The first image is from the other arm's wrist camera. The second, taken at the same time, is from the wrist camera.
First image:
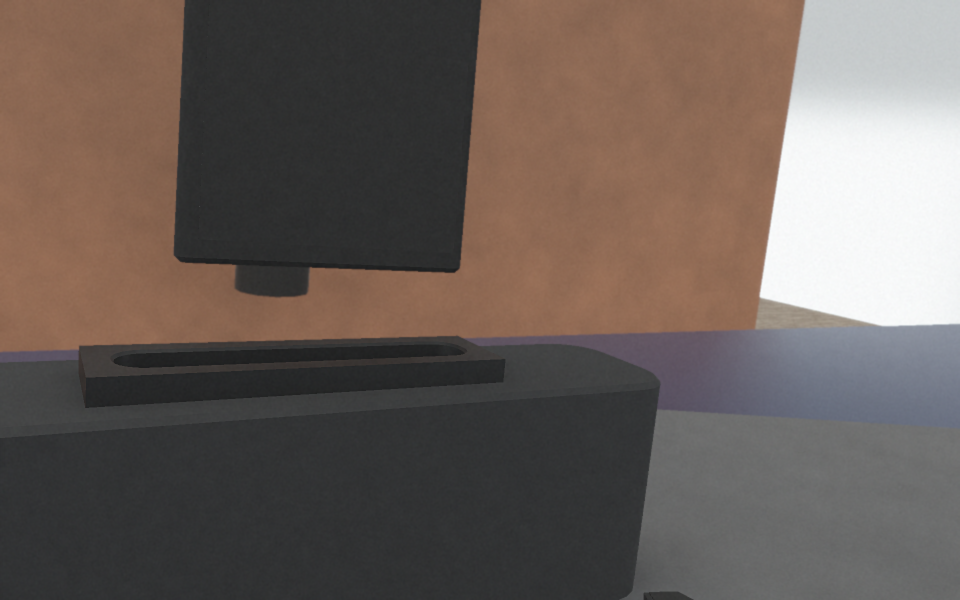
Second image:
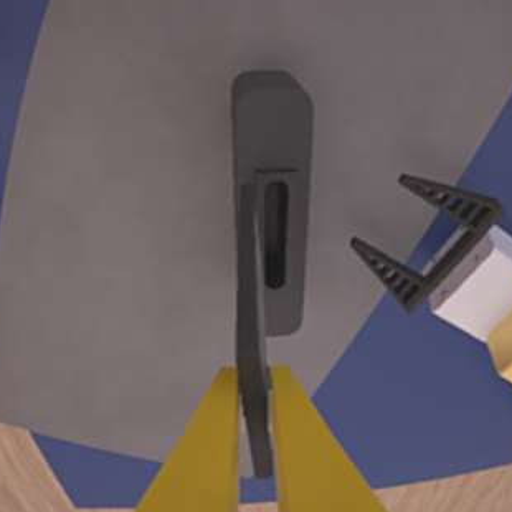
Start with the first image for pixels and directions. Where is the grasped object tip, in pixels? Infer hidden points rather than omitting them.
(330, 267)
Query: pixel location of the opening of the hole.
(306, 352)
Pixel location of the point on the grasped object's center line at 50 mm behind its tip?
(344, 43)
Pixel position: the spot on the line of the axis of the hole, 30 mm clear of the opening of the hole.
(314, 209)
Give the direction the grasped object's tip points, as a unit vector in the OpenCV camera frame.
[-0.08, 0.99, 0.10]
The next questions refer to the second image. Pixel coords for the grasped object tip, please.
(252, 240)
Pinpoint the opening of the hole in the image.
(275, 239)
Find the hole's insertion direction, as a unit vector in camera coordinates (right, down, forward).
[-0.10, -0.60, 0.79]
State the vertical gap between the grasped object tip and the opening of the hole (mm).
16 mm
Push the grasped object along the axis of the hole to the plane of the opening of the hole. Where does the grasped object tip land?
(250, 226)
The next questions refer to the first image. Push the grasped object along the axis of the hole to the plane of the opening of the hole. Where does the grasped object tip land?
(326, 335)
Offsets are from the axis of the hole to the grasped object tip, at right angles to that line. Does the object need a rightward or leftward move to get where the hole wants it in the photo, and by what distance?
Leftward, 4 mm
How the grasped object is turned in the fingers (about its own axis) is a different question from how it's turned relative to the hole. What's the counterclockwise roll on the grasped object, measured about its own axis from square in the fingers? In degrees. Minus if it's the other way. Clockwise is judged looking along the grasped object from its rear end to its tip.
4
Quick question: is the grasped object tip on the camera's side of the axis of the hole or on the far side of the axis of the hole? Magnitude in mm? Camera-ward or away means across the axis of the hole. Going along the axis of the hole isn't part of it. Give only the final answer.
Far side, 17 mm
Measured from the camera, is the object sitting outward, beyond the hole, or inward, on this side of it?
Outward
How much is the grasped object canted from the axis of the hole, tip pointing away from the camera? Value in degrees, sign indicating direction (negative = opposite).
-4
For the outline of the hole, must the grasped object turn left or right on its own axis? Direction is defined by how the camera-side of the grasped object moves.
Left
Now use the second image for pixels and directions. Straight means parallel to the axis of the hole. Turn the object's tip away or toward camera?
toward
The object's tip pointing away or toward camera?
away
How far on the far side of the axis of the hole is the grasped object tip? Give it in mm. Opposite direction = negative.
-12
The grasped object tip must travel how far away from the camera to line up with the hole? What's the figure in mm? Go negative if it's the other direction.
12
